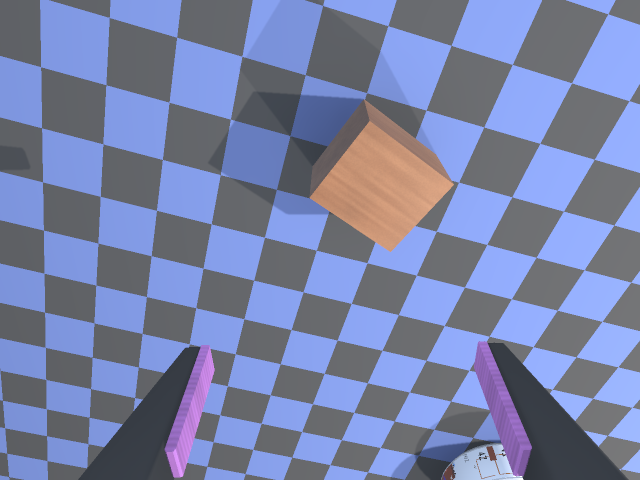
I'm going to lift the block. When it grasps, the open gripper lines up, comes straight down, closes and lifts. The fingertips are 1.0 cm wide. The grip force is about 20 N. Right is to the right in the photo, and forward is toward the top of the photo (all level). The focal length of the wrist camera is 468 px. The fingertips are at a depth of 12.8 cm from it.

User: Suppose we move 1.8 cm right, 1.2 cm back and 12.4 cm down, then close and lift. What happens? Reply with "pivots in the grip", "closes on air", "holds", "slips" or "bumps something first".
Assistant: slips

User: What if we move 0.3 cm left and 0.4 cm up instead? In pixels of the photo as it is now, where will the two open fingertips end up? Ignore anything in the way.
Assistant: (198, 366) and (467, 363)

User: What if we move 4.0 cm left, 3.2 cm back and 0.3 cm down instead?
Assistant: (100, 425) and (327, 423)

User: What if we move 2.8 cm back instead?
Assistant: (223, 426) and (460, 424)

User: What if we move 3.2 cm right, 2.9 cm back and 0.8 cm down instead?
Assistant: (326, 409) and (554, 407)
